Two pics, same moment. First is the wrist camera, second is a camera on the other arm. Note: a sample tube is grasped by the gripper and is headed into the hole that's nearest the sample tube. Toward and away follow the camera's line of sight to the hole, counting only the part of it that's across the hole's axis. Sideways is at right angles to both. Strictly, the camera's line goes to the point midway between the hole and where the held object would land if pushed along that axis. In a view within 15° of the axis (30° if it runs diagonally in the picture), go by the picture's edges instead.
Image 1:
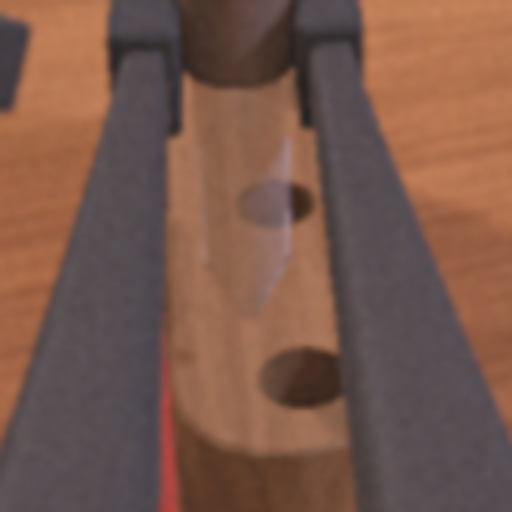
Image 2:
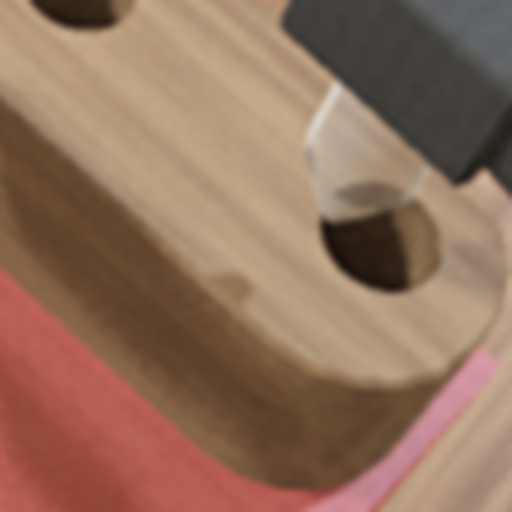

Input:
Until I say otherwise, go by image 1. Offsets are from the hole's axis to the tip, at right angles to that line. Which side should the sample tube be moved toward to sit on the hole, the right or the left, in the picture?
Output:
right
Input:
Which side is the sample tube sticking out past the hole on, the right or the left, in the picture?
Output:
left
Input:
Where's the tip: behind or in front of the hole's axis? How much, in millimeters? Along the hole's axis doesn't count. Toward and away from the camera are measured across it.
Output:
behind, 2.6 mm
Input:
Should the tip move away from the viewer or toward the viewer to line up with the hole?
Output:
toward
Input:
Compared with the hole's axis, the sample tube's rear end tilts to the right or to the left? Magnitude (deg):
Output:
left, 1°
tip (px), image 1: (249,313)
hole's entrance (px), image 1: (305,377)
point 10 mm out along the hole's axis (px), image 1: (305,297)
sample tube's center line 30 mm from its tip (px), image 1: (237,48)
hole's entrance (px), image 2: (380,236)
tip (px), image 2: (333,208)
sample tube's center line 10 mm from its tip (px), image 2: (377,137)
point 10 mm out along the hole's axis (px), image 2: (427,168)
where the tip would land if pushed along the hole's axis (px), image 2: (307,250)
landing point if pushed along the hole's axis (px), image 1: (250,362)
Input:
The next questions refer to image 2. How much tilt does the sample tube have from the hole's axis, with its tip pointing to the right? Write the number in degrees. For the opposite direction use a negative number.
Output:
0
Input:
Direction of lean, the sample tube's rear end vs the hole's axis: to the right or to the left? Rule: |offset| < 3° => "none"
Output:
none
